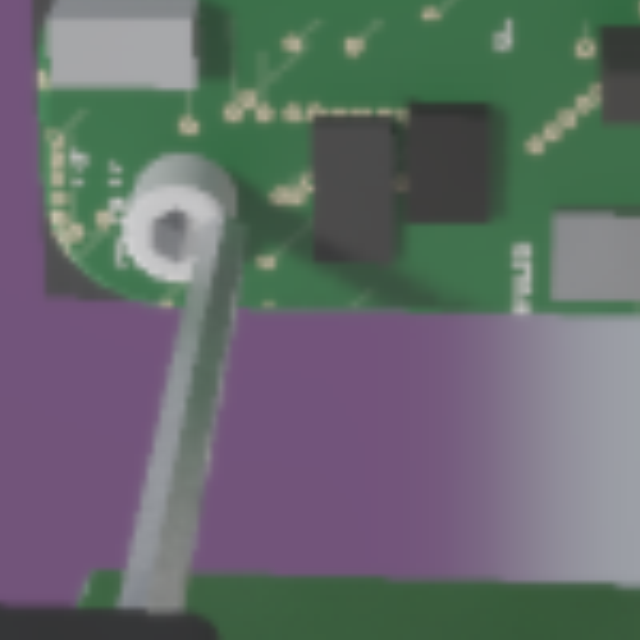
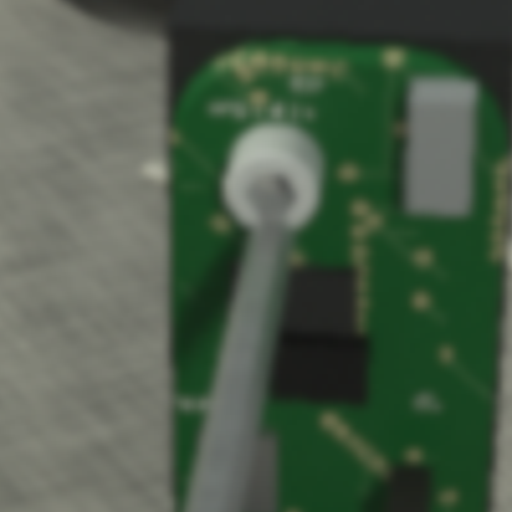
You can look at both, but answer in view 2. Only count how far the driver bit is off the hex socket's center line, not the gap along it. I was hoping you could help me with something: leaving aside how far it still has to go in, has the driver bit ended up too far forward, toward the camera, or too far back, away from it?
back
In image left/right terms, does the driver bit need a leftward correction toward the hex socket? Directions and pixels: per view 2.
Yes
